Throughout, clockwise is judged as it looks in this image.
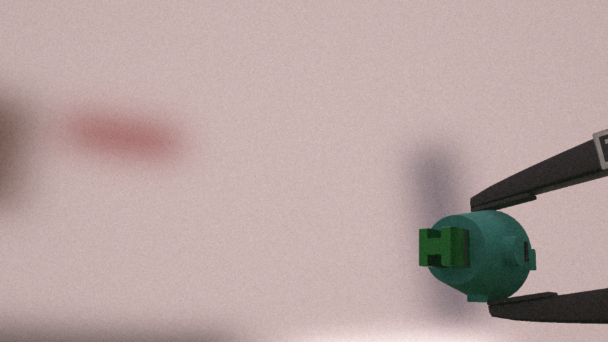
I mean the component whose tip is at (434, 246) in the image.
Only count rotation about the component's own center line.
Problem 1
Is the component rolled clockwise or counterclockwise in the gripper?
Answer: Clockwise
